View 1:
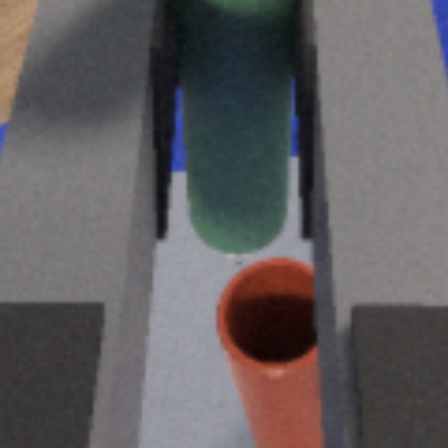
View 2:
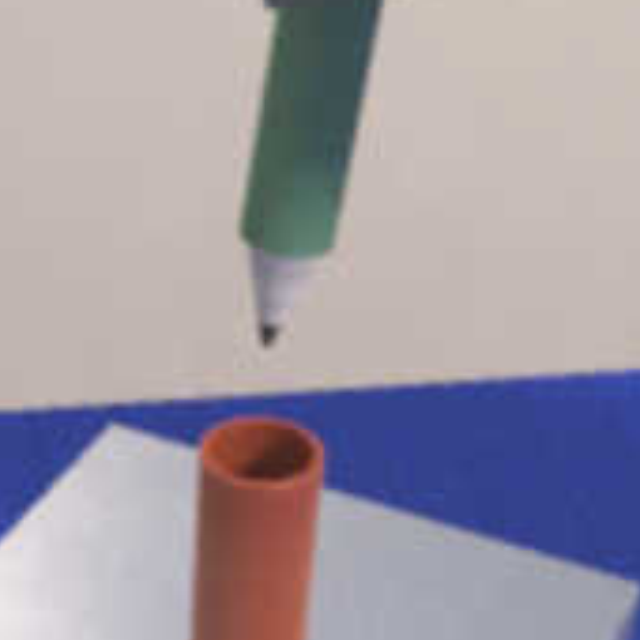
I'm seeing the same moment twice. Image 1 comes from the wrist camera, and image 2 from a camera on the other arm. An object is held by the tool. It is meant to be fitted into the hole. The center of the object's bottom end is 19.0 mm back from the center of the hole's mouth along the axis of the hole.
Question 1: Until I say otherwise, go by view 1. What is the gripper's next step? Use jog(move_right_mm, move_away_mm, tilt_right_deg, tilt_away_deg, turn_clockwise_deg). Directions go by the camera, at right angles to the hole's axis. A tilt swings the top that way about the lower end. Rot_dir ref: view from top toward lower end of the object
jog(3.0, 0.2, -6, 5, 0)
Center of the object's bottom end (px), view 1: (238, 259)
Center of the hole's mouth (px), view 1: (276, 313)
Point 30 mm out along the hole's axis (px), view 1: (249, 211)
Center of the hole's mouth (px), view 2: (261, 451)
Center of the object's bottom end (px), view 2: (266, 345)
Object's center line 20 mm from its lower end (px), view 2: (292, 203)
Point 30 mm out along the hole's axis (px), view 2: (275, 260)
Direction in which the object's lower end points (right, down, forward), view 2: [-0.12, 0.81, 0.57]
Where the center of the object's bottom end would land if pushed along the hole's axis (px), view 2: (257, 463)
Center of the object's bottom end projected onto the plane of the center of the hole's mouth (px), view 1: (256, 320)
